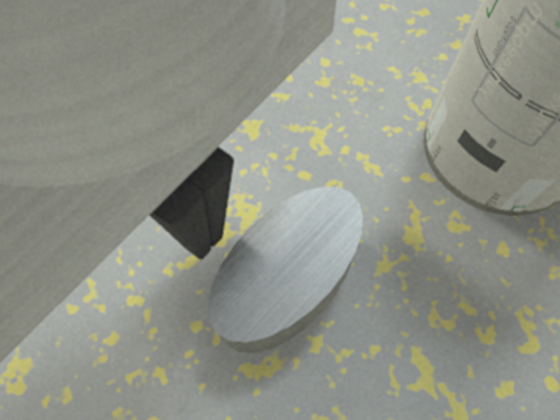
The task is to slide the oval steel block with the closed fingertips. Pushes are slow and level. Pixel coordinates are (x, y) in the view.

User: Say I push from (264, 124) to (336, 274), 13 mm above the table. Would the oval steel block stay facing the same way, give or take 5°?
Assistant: No
